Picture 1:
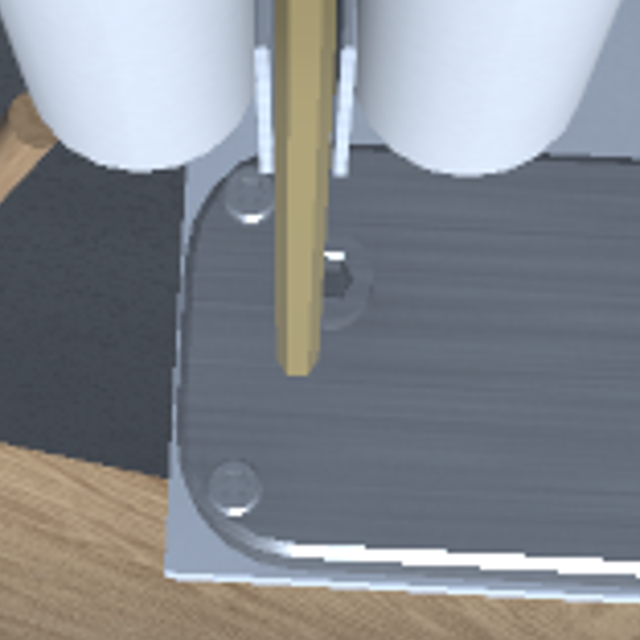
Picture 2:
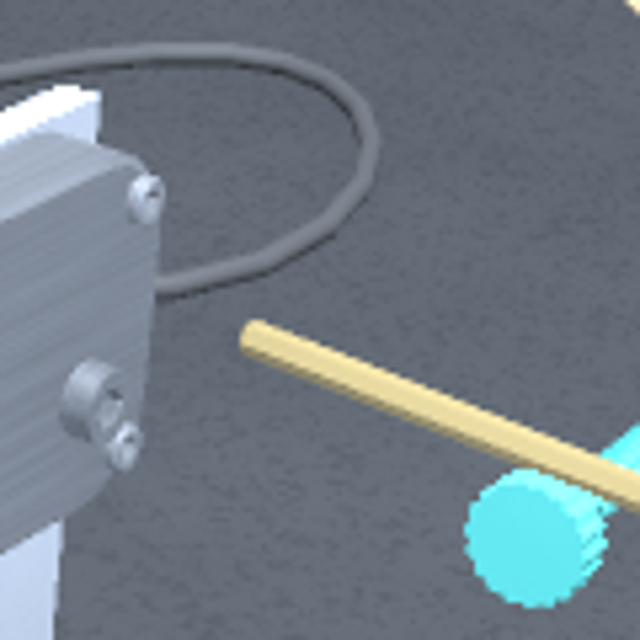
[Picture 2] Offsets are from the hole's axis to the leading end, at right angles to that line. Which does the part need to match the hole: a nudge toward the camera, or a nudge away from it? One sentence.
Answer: It needs a nudge away from the camera.

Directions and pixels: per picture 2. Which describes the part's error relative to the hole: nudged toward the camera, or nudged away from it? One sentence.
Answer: It's nudged toward the camera.

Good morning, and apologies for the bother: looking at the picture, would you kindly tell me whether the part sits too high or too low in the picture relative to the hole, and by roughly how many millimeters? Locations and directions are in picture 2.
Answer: Too high, by 10 mm

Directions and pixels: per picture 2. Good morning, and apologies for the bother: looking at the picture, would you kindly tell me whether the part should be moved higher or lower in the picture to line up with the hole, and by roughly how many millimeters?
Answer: Lower, by 10 mm

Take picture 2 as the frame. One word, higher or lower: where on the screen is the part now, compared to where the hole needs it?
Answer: higher

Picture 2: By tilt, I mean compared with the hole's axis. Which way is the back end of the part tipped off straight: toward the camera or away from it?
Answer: The back end is tipped away from the camera.

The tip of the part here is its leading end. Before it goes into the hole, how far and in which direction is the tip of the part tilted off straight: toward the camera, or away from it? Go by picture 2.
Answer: 1.9° toward the camera

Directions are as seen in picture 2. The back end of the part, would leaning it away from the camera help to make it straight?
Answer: No

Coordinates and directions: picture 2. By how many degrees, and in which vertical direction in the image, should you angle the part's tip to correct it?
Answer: 3.8° down

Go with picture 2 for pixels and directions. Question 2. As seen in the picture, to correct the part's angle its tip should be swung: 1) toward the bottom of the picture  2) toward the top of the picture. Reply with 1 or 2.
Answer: 1

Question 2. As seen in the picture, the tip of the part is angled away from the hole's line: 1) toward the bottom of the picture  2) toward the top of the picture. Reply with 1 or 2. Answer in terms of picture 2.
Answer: 2
